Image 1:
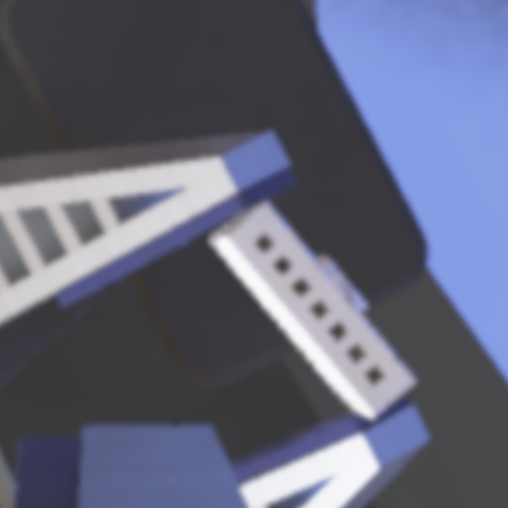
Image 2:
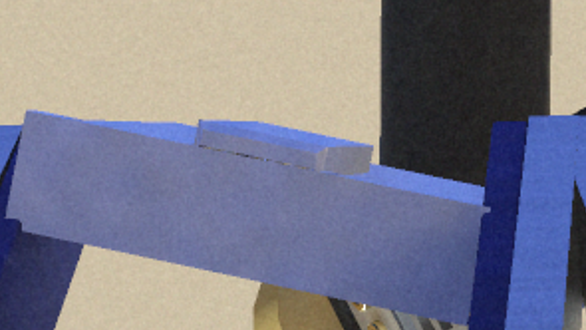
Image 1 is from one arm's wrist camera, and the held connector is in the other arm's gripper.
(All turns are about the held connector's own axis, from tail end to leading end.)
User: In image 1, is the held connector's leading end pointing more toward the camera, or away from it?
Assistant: Toward
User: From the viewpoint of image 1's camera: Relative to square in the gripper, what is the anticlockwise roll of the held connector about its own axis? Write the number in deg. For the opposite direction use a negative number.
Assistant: +13
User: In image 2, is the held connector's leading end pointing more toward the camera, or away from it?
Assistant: Away
